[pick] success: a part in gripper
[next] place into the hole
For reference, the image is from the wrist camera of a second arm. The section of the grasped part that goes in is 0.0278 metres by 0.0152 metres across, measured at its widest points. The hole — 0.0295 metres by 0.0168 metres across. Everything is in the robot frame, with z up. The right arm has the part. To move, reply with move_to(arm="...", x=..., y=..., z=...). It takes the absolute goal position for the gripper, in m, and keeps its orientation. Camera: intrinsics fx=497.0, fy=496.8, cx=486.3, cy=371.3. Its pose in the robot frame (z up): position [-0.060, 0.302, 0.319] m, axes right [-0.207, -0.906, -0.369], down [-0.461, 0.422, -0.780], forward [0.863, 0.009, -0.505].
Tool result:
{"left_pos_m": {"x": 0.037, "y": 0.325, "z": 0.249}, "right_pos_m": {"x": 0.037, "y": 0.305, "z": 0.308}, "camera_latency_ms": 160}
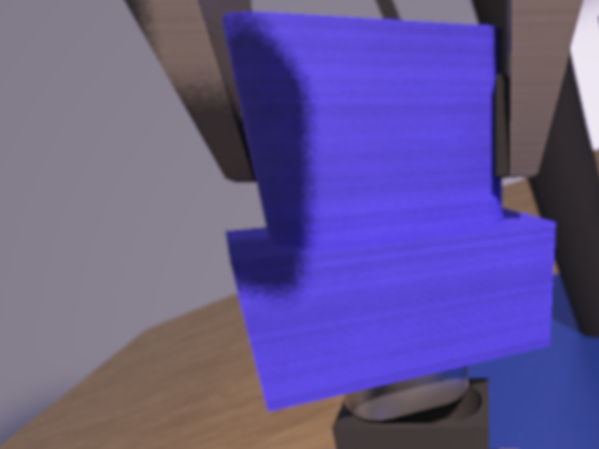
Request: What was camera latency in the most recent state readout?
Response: 160 ms
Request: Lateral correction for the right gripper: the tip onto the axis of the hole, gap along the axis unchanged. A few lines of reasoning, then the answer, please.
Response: Now at {"x": 0.037, "y": 0.305, "z": 0.308}
Move by {"x": -0.001, "y": -0.001, "z": -0.001}
x: 0.037 - 0.001 = 0.036
y: 0.305 - 0.001 = 0.304
z: 0.308 - 0.001 = 0.307
Answer: move_to(arm="right", x=0.036, y=0.304, z=0.307)
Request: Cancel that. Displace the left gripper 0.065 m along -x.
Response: move_to(arm="left", x=-0.028, y=0.325, z=0.249)
